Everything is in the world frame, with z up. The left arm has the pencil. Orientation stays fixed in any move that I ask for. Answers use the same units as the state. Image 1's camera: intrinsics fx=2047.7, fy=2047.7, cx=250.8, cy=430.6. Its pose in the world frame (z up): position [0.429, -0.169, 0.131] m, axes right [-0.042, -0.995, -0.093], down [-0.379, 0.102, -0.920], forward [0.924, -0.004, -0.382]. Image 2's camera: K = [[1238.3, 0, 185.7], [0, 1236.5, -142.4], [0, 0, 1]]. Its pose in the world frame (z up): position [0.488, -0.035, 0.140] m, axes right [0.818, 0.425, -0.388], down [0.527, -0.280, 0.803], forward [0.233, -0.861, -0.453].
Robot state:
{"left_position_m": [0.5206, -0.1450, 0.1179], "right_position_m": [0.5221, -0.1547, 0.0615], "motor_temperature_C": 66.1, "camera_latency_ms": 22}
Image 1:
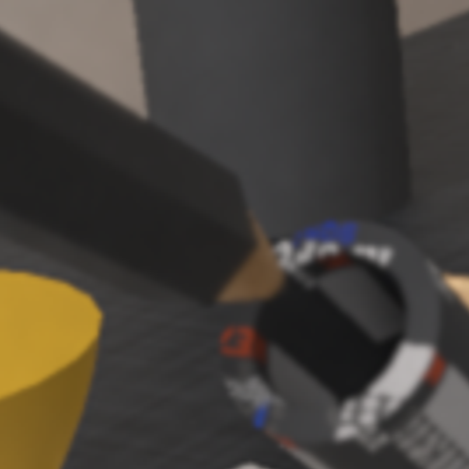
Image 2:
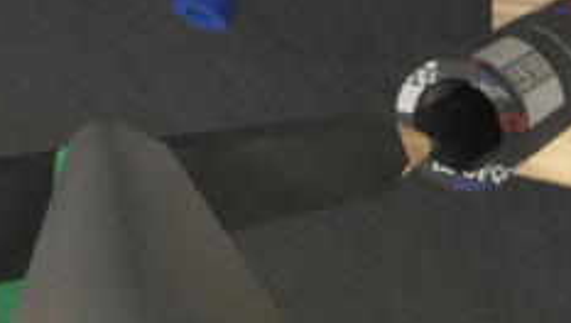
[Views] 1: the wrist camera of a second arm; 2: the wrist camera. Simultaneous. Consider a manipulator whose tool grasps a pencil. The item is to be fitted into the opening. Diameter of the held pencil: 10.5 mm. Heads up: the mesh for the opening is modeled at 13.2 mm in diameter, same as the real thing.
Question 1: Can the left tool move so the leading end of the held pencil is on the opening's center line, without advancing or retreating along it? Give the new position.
[0.5204, -0.1451, 0.1177]
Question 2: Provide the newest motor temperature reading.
66.1 C
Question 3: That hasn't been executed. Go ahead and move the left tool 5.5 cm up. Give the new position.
[0.5206, -0.1450, 0.1729]
